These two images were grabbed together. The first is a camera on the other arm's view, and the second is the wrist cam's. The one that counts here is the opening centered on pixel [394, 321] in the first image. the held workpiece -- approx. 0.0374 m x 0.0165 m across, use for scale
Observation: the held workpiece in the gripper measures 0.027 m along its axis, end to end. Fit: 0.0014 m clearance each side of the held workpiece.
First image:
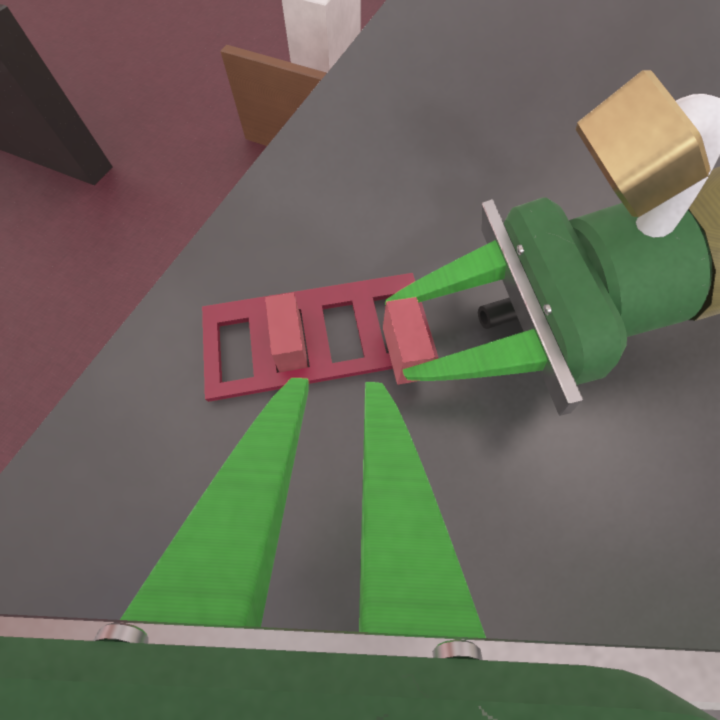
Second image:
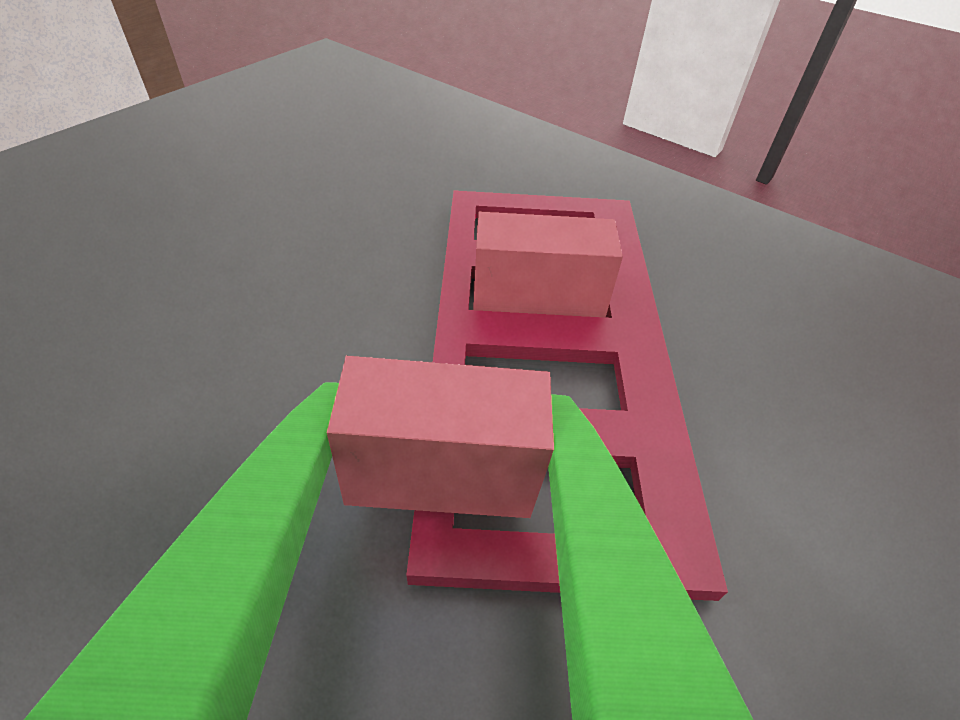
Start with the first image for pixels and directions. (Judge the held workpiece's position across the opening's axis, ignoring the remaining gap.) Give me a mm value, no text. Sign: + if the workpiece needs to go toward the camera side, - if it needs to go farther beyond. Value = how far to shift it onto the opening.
-21.5

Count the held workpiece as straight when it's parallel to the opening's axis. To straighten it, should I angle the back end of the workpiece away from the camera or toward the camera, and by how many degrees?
Toward the camera, 3 degrees

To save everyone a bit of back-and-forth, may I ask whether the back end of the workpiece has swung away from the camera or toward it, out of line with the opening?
Away

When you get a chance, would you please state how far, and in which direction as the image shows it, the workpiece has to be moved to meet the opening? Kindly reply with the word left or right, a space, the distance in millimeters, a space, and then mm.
left 8.6 mm

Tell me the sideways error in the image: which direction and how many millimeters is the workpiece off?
Right, 8.6 mm

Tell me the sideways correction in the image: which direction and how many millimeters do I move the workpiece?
Left, 8.6 mm
